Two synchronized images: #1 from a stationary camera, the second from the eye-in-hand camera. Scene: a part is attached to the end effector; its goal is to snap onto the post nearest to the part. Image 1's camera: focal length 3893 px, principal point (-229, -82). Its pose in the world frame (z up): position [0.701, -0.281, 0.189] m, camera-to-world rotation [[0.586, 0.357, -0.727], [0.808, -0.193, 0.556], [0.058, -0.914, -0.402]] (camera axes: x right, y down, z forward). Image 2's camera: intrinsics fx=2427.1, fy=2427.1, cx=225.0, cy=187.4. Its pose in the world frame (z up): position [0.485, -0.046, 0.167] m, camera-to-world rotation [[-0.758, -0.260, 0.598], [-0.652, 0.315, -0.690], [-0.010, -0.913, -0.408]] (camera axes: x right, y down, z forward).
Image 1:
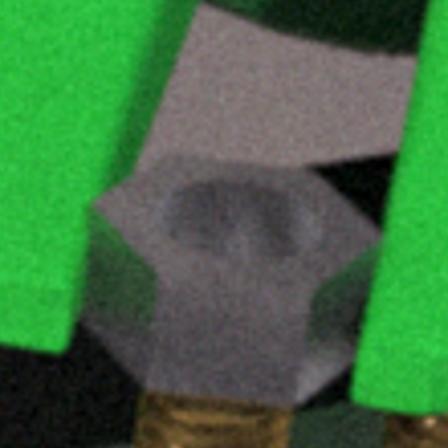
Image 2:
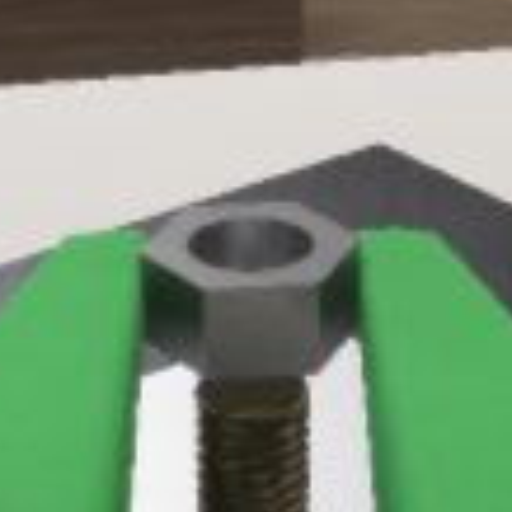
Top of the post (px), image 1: (219, 376)
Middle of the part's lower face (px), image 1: (222, 337)
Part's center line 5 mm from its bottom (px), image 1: (233, 251)
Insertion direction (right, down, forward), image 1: [-0.06, 0.91, 0.40]
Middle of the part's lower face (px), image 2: (251, 335)
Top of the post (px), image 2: (252, 384)
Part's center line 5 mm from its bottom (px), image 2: (250, 268)
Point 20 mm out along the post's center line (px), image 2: (250, 108)
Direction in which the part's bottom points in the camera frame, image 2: [0.01, 0.91, 0.40]
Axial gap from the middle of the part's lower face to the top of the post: 3.0 mm
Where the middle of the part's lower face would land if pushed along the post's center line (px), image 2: (251, 375)
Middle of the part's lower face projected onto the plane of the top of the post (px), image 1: (216, 389)
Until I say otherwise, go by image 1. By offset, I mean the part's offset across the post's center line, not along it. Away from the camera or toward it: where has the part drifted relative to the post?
Toward it
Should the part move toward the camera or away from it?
away
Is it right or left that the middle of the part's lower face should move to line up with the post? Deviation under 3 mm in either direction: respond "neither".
neither
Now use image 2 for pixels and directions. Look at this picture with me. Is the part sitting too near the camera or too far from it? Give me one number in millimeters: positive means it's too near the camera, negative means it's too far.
-1.3 mm
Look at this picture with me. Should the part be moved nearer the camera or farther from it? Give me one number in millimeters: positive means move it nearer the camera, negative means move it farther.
+1.3 mm
